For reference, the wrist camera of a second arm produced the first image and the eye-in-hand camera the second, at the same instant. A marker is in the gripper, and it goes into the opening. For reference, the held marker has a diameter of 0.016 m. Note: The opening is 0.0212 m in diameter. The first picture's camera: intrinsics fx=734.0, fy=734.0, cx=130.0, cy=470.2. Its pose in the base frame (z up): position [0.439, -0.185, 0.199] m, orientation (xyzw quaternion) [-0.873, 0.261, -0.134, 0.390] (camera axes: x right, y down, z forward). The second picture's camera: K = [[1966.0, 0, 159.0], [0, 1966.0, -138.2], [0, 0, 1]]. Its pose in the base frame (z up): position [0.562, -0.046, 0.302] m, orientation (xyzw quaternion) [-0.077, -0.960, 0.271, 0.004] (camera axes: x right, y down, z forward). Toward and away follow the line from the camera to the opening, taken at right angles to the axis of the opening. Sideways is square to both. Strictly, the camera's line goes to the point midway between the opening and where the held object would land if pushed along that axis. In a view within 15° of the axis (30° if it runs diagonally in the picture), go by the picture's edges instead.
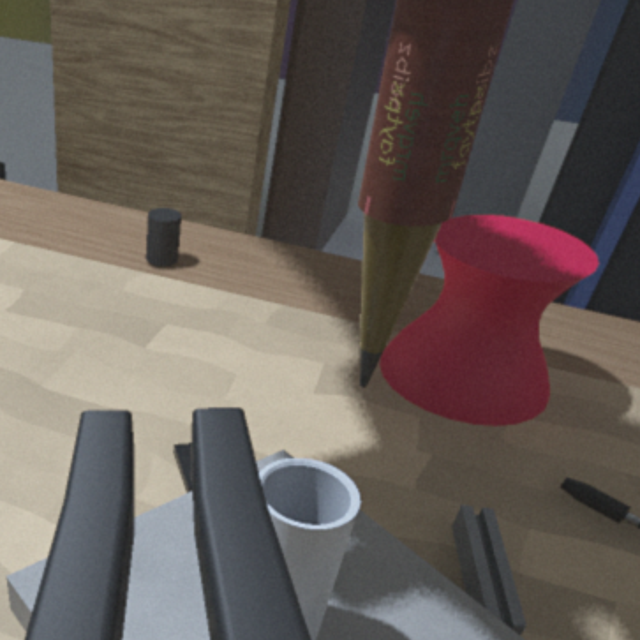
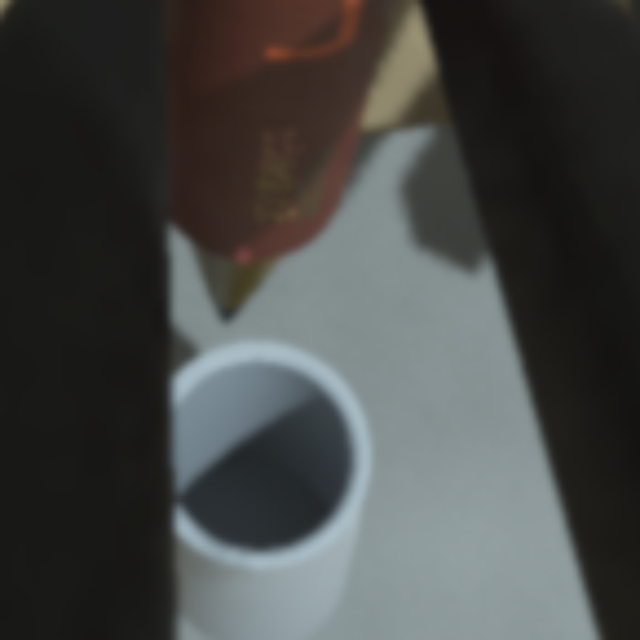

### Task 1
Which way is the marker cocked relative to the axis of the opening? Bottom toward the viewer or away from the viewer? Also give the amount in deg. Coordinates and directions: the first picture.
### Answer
Away, 2°
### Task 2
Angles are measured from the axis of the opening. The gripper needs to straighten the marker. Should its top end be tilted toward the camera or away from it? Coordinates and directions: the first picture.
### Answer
away
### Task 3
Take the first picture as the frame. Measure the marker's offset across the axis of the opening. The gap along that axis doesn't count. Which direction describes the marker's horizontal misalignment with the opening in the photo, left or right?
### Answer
Right
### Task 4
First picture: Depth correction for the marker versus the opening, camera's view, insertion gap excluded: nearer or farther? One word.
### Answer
farther
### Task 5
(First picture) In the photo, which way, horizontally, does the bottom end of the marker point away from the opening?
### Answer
Right
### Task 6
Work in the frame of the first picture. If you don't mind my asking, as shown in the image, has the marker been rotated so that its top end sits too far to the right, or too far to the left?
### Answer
Its top end sits 2° too far to the left.
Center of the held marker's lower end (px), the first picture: [363, 385]
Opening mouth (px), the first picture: [307, 491]
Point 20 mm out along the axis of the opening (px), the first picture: [324, 425]
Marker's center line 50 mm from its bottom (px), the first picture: [422, 134]
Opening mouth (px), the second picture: [258, 451]
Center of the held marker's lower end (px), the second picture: [226, 315]
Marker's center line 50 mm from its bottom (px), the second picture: [257, 108]
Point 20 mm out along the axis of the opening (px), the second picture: [259, 400]
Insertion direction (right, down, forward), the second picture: [0.03, 0.52, 0.85]
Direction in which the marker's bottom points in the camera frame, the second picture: [-0.02, 0.52, 0.86]
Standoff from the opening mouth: 33.0 mm
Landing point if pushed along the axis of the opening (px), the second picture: [227, 410]
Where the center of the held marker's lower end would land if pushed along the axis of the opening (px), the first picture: [330, 499]
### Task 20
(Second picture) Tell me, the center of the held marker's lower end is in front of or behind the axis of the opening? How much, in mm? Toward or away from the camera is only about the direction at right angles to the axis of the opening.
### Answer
Behind, 4.5 mm
